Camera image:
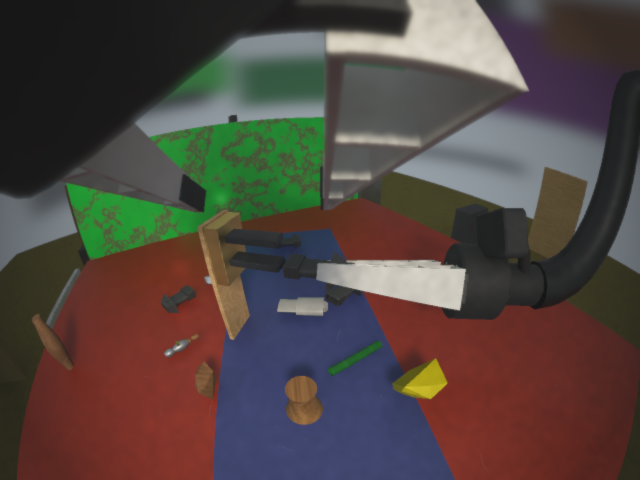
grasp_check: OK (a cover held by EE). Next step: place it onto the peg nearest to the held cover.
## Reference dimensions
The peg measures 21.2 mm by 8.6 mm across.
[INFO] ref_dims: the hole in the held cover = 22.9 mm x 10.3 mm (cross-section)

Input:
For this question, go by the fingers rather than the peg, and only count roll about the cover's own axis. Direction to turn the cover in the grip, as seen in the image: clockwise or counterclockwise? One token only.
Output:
clockwise
